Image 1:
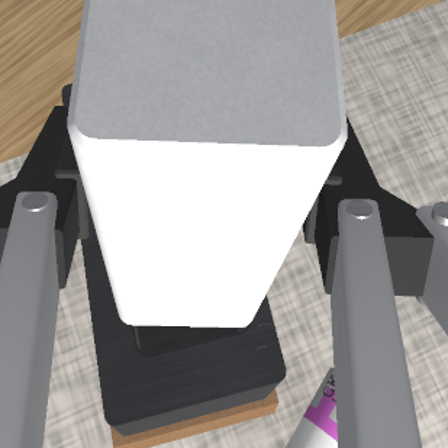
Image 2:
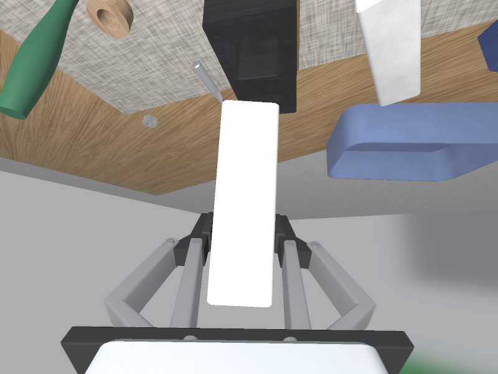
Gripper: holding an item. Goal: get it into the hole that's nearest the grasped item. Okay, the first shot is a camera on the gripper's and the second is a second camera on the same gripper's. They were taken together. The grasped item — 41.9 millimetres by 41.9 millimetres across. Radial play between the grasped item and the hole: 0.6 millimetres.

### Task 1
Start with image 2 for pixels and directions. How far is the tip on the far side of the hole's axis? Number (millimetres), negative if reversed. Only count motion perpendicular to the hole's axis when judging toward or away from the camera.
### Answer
-3.6

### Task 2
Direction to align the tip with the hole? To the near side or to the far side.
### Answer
far side

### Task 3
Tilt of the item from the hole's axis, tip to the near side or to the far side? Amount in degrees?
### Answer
0 degrees

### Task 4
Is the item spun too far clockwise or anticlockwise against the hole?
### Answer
clockwise

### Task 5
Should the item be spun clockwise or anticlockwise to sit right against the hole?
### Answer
anticlockwise

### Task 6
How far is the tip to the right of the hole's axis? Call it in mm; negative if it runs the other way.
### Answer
-1.1

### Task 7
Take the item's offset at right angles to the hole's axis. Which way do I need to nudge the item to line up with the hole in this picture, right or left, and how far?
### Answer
Right, 1.1 mm

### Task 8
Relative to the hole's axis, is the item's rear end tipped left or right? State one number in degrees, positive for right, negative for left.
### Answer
-1

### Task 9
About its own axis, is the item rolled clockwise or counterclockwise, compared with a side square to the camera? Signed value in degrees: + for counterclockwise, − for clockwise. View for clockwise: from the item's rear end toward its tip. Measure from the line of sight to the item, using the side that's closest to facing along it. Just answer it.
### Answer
0
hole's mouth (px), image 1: [184, 283]
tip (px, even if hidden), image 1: [188, 257]
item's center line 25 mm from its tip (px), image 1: [190, 234]
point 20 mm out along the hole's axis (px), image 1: [184, 270]
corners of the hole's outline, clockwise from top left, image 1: [120, 240], [225, 217], [252, 328], [138, 357]
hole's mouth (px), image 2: [253, 61]
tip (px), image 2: [250, 114]
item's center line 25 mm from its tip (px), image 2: [248, 144]
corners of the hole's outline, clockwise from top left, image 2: [221, 44], [276, 35], [280, 74], [236, 80]
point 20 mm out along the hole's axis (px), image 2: [252, 82]
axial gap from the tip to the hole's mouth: 51.4 mm
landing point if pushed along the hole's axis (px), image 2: [252, 57]
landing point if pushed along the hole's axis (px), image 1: [187, 293]
